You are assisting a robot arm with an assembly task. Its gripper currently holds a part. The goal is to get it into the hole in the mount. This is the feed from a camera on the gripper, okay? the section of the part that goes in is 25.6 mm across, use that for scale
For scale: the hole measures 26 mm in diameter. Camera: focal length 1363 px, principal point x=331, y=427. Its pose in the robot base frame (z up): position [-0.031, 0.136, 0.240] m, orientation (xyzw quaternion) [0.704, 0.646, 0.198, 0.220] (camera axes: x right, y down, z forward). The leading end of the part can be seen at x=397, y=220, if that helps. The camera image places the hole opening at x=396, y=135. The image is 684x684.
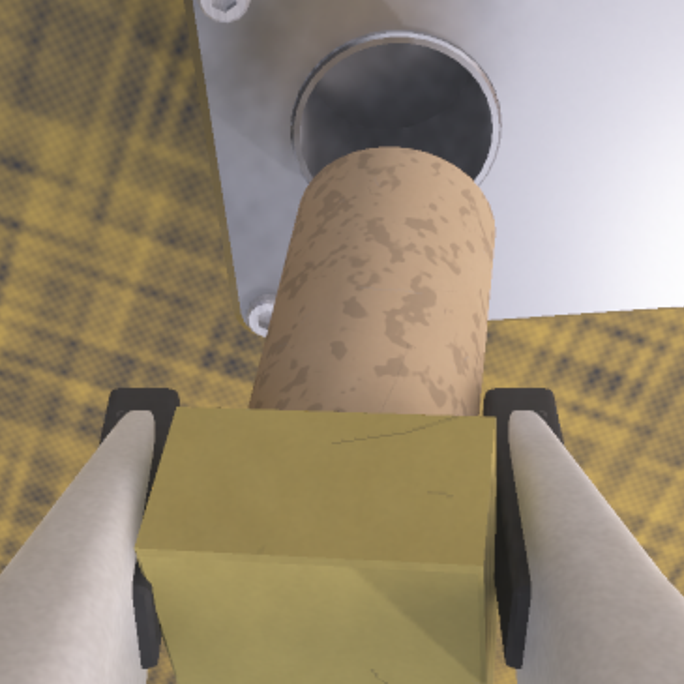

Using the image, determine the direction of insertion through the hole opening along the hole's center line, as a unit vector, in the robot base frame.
[-0.07, 0.00, -1.00]
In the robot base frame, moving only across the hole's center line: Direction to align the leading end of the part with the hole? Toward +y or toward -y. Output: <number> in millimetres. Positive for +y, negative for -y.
0.7
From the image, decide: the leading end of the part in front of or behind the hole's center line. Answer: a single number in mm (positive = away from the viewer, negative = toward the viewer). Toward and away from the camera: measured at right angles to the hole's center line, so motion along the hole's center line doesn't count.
5.4
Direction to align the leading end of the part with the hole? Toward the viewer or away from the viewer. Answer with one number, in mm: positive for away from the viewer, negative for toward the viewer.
-5.4
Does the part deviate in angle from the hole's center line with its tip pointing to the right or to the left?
right
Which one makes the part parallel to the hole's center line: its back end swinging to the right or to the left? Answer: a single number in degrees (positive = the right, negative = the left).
9
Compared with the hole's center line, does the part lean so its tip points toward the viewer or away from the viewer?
toward
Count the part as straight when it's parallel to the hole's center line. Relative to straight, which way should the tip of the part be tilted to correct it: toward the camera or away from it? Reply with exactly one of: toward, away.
away
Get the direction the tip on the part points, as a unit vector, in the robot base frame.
[-0.20, 0.15, -0.97]
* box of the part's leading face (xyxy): [315, 151, 480, 283]
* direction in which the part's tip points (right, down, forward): [0.14, -0.72, 0.68]
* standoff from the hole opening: 13.4 mm
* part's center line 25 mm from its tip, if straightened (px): x=405, y=330
